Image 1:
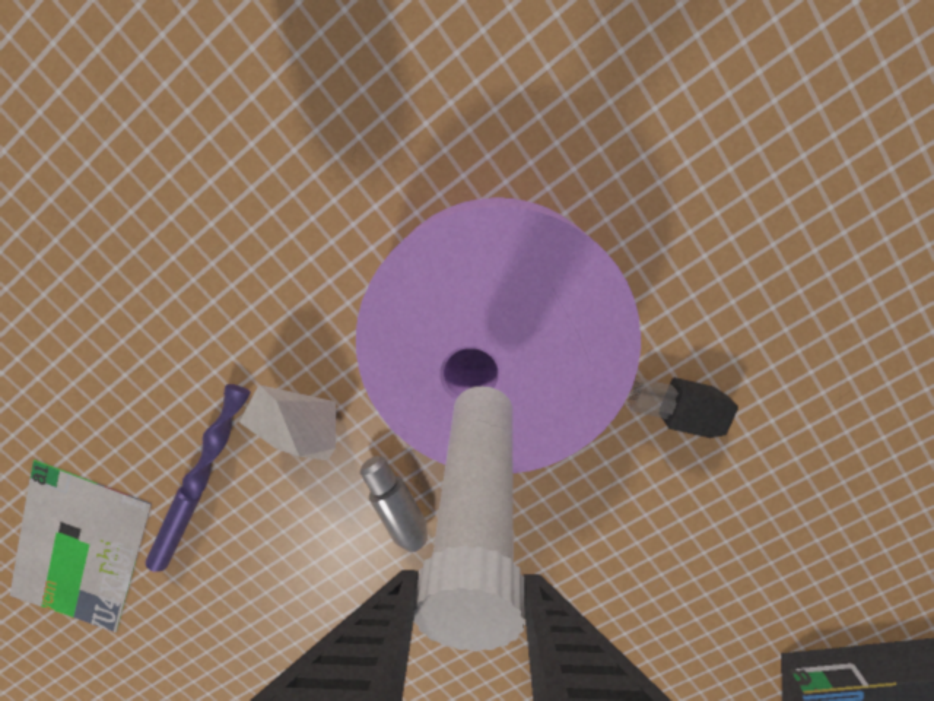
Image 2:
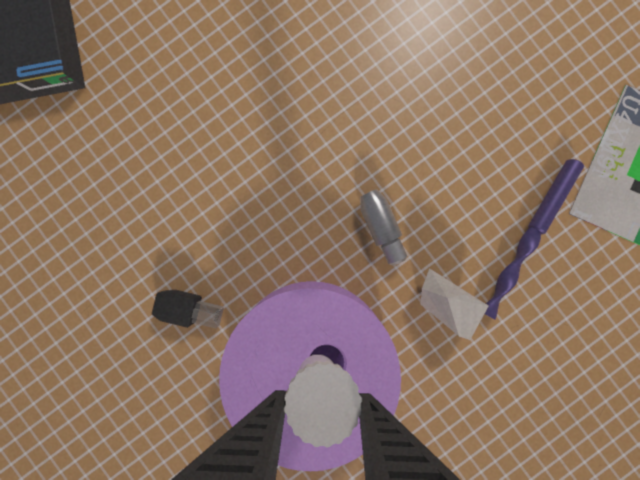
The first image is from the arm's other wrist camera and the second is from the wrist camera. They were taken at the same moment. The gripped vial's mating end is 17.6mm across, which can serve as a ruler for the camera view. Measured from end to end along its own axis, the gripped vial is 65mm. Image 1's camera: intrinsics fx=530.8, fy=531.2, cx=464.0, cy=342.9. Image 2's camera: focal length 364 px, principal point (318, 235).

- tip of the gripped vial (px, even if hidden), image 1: (483, 408)
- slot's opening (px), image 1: (470, 375)
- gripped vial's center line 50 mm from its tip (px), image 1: (473, 554)
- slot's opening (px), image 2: (326, 363)
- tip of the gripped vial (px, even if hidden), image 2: (317, 374)
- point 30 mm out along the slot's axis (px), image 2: (327, 386)
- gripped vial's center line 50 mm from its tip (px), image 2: (321, 394)
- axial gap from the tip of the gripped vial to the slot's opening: 20.7 mm
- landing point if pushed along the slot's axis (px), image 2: (317, 359)
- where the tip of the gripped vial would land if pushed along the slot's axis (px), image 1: (484, 380)
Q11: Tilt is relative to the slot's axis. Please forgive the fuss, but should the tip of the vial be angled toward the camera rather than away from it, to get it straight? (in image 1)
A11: No
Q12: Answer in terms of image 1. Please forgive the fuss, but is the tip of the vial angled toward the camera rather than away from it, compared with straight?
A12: Yes
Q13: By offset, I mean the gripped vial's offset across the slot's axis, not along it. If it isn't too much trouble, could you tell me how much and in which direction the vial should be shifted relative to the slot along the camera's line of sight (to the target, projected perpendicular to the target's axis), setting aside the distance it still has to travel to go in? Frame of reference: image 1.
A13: 1.4 mm toward the camera
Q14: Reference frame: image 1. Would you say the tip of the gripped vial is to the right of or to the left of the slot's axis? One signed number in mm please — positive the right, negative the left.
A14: 4.6
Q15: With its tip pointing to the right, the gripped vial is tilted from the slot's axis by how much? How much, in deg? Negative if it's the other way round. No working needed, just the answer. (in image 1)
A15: 1
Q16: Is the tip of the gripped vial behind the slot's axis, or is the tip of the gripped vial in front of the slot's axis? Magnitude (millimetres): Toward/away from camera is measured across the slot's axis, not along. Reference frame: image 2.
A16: in front, 1.8 mm
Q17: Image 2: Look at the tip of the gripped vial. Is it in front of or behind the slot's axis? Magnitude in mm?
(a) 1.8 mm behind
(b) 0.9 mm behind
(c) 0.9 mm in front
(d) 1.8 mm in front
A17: d
